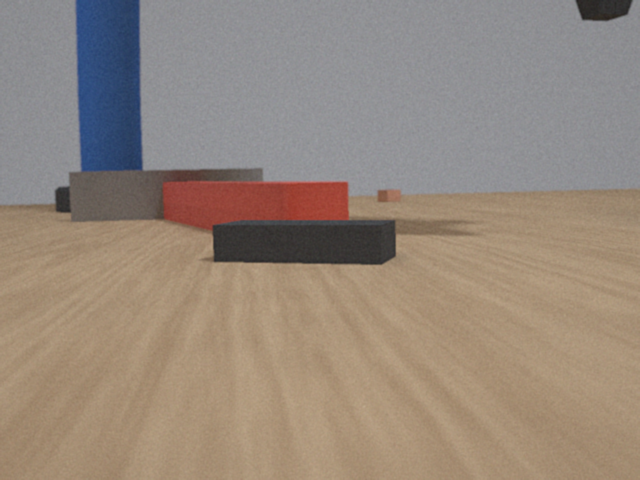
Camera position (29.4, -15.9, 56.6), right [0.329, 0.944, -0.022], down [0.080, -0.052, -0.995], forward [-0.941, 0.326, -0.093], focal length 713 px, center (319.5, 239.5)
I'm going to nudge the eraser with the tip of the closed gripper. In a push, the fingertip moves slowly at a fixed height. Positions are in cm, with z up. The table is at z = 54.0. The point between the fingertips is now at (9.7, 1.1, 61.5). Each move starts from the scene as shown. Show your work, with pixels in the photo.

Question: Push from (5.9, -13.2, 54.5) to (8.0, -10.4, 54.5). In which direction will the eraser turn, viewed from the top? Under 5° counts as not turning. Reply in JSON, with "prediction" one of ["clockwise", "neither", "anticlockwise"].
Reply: Center of mass: (305, 240)
Path: (160, 241) to (259, 242)
The line of the push goes through the center of mass.
That leaves almost no lever to turn it.
Answer: {"prediction": "neither"}

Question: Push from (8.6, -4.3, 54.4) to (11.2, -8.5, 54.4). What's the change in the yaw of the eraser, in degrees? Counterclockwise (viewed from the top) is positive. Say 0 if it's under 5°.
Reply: Center of mass: (305, 240)
Path: (444, 236) to (355, 250)
Looking along the push, its line passes 2.3 cm left of the center of mass.
Pushing on the left turns it clockwise.
Answer: -43
